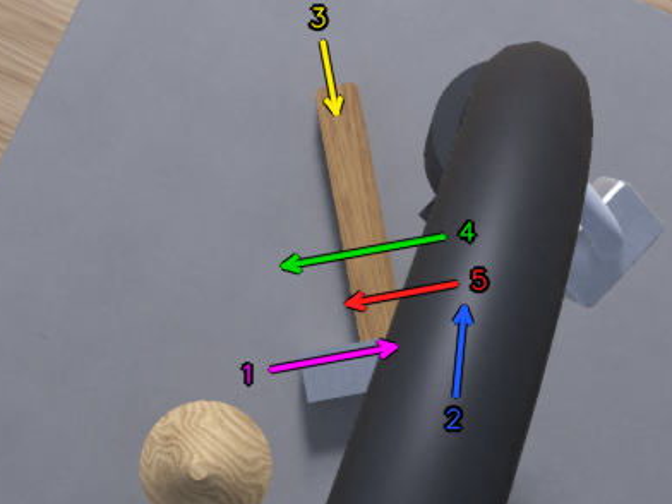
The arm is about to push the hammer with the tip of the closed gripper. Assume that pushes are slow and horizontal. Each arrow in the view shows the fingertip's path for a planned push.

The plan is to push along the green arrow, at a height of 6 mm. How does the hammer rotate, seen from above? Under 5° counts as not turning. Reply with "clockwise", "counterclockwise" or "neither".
counterclockwise

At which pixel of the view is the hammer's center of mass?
(378, 351)

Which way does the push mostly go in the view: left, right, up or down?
left

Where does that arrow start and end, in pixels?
From (443, 236) to (284, 266)
